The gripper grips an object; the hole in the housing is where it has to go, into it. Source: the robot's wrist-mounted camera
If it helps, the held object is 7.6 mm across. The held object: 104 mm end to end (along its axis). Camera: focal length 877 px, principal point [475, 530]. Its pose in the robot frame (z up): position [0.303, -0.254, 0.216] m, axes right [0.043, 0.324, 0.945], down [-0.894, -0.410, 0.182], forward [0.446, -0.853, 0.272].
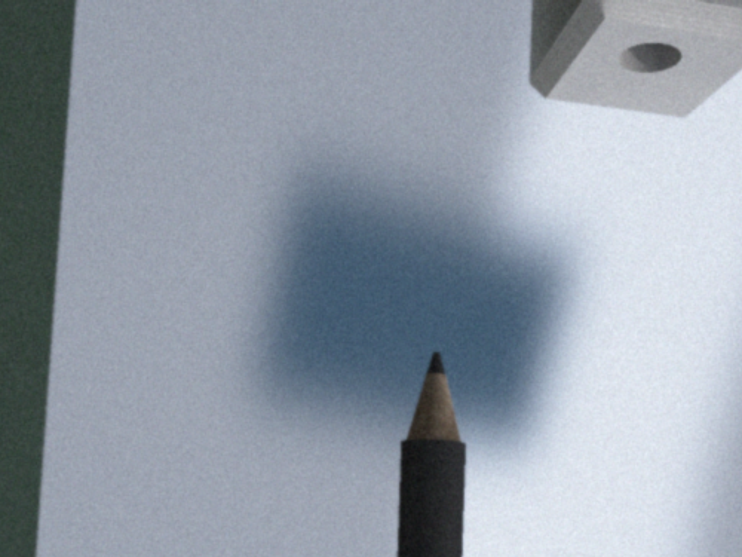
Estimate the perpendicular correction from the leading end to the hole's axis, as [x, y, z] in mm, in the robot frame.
[6.9, -3.0, 27.9]
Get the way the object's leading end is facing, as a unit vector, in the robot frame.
[0.89, 0.43, -0.15]
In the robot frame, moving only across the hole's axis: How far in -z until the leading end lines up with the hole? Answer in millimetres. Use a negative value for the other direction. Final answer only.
-27.9
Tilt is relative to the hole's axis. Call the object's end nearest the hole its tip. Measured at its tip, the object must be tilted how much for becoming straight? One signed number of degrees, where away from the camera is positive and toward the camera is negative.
-3°
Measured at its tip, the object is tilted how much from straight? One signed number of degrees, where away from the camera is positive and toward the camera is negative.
+3°
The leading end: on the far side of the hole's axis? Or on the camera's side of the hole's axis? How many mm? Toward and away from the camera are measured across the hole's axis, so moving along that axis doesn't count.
camera's side, 15.0 mm
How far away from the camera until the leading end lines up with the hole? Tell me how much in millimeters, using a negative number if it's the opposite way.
15.0
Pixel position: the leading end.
[436, 352]
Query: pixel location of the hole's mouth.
[649, 58]
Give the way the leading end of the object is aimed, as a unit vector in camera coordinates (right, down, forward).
[0.03, -1.00, -0.01]
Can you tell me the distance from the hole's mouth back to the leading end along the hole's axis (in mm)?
40.3 mm
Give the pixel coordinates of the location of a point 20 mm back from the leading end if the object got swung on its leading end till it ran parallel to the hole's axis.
[431, 523]
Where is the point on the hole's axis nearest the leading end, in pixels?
[636, 373]
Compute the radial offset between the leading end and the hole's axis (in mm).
28.9 mm
